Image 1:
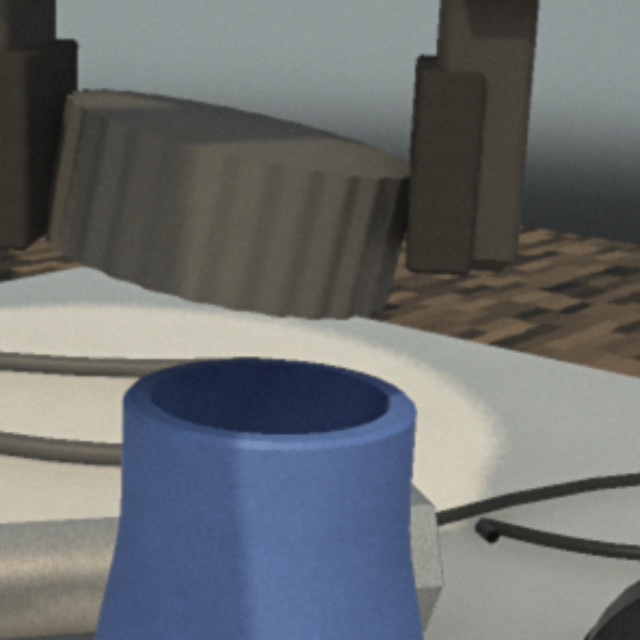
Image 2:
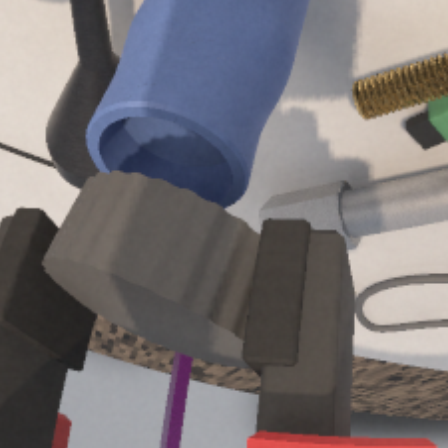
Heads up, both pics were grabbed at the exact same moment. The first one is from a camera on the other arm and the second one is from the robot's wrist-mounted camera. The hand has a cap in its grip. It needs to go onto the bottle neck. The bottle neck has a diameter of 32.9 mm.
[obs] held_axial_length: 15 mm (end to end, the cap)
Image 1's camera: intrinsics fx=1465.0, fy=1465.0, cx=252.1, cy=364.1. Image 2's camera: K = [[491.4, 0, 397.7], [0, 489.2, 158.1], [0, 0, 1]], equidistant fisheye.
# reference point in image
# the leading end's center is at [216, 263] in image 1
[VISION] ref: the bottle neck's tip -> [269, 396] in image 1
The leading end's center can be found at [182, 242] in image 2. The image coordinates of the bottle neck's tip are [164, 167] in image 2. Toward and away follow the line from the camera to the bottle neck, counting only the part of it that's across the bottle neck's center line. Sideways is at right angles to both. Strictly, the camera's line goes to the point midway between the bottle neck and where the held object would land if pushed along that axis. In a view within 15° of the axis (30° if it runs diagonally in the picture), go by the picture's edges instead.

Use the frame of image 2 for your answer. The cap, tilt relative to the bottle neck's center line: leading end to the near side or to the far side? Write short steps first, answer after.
Leading end at [182, 242]
10 mm back along its center line: [160, 294]
If it were straight, that would be at [169, 295]
The difference has a component of 2.0 px to the far side
At about 2.06 px/mm, that's 2.0 / 2.06 = 1.0 mm
Its tail end leans asin(1.0 / 10) = 6° that way, so its leading end points to the near side
Answer: near side
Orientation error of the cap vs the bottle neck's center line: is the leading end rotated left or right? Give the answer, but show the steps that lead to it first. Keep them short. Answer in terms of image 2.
Leading end at [182, 242]
10 mm back along its center line: [160, 294]
If it were straight, that would be at [169, 295]
The difference has a component of 9.0 px left
At about 6.09 px/mm, that's 9.0 / 6.09 = 1.5 mm
Its tail end leans asin(1.5 / 10) = 9° that way, so its leading end points right
Answer: right
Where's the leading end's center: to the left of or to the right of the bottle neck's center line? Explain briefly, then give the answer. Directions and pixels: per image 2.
Leading end at [182, 242], bottle neck at [164, 167]
Gap along the axis ≈ 14.2 mm
Pushed straight on, it lands at [200, 176]
Its miss has a component of 37.9 px right
Scale that way ≈ 5.26 px/mm
Offset = 37.9 / 5.26 = 7.2 mm
Answer: right
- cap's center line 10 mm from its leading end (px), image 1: [235, 176]
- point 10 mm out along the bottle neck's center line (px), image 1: [273, 309]
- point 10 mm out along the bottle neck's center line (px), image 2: [148, 211]
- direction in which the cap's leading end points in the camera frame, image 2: [0.18, -0.76, 0.62]
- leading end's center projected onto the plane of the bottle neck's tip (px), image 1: [212, 385]
